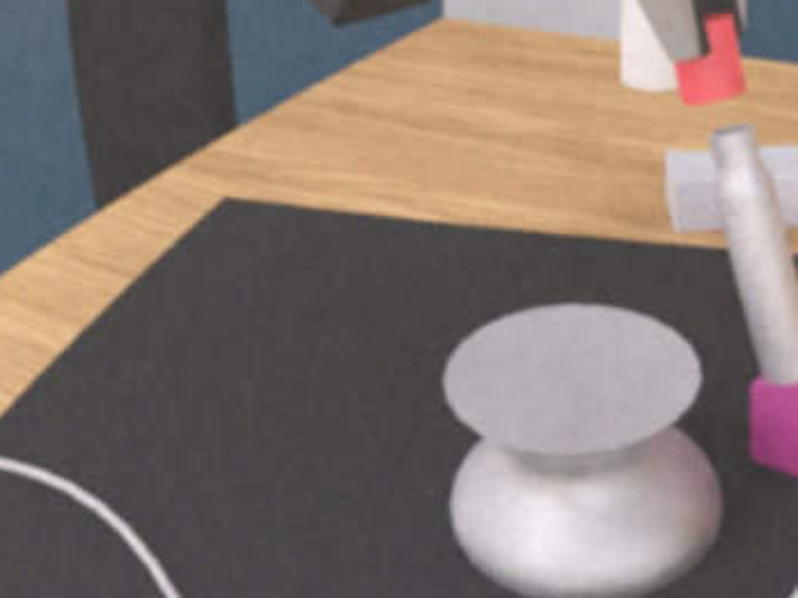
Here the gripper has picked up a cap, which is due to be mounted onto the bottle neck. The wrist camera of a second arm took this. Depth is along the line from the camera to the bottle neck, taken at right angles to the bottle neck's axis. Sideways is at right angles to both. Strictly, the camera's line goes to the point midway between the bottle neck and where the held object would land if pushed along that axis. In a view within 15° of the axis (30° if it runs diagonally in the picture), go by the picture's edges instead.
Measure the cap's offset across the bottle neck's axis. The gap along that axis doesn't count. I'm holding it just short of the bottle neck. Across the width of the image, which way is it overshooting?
To the left.
